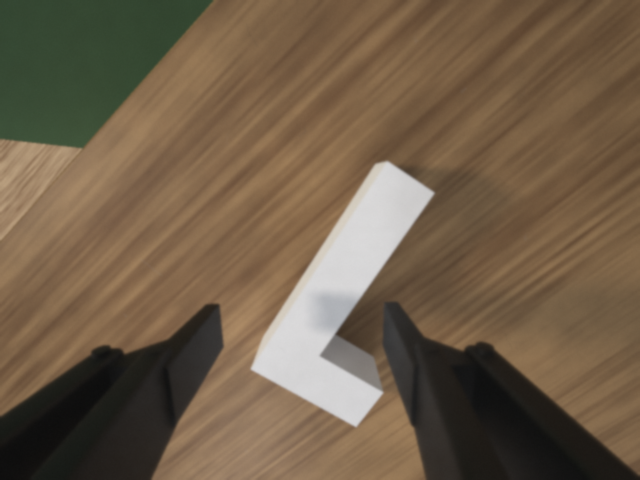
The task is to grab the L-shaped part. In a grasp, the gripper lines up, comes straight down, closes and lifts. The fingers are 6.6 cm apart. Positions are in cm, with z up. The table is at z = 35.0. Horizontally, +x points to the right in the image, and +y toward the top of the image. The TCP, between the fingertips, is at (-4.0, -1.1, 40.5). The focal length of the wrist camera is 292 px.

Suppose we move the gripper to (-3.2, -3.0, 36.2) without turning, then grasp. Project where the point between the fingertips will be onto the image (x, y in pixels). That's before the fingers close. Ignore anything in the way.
(323, 317)

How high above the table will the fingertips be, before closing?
1.2 cm

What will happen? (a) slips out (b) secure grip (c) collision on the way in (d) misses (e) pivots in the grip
b
